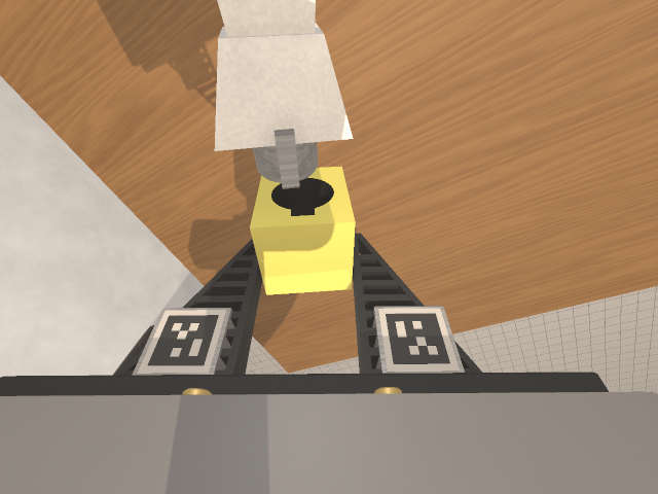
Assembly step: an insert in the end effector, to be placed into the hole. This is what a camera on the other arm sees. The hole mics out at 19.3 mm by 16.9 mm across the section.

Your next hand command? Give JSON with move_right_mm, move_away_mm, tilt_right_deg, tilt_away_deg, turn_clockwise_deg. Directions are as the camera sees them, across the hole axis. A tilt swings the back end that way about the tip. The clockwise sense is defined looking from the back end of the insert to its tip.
{"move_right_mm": 3.1, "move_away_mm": 0.7, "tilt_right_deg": 0, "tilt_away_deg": 6, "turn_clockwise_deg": 6}
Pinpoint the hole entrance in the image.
[302, 192]
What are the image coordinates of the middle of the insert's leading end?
[287, 166]
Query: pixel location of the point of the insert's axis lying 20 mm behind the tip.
[276, 75]
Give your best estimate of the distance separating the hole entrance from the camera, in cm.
7.9 cm
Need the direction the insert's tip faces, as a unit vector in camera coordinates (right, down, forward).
[0.01, 0.68, 0.73]
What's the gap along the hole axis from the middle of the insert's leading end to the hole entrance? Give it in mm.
8 mm
